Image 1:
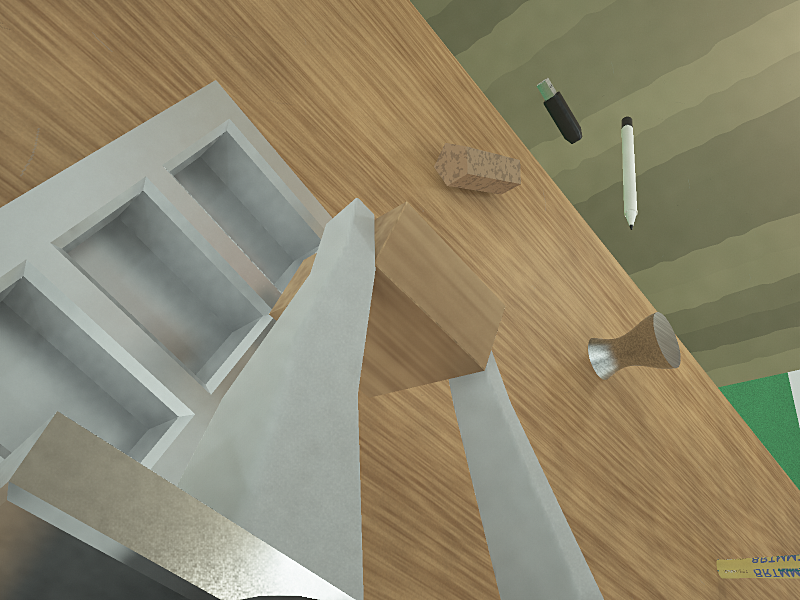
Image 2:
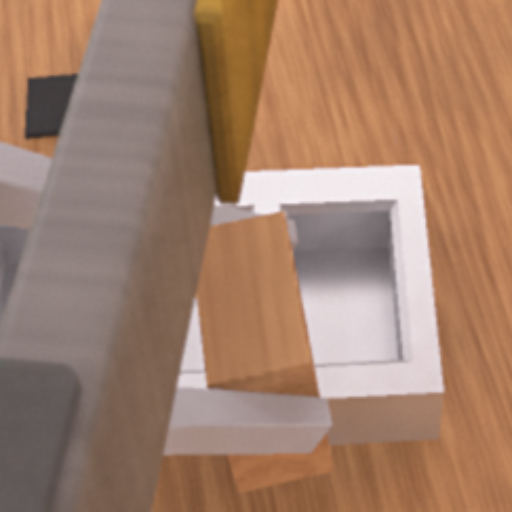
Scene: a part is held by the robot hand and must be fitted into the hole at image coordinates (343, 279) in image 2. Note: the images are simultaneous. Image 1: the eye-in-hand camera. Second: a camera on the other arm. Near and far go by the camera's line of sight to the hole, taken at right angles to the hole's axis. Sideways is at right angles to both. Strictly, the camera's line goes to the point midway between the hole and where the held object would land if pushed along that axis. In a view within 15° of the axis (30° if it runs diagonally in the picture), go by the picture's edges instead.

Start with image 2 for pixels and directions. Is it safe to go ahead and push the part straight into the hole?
No. Tilt the part's tail end 5.6 degrees right, pivoting on its leading end. Turn it 7.4 degrees clockwise, as seen from its tail end. Move the part 16 mm right and 37 mm away from the camera. Then push it straight in.
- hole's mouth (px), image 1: x=257, y=207
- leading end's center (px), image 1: x=336, y=329
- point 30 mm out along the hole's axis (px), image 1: x=325, y=156
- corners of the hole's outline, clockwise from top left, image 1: x=173, y=168, x=230, y=127, x=327, y=240, x=286, y=290
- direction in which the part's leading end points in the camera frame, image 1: [-0.66, 0.26, 0.70]
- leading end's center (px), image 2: x=274, y=404
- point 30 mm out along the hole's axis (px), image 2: x=343, y=201
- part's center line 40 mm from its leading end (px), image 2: x=248, y=297
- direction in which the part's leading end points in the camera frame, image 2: [0.06, 0.74, 0.67]
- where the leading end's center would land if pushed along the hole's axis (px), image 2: x=275, y=424
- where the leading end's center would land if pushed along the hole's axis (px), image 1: x=317, y=338
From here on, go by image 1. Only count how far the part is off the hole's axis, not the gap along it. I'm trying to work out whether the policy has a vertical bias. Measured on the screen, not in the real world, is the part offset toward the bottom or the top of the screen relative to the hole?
Bottom
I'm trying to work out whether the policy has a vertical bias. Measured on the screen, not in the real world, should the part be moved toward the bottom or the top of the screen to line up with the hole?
Top
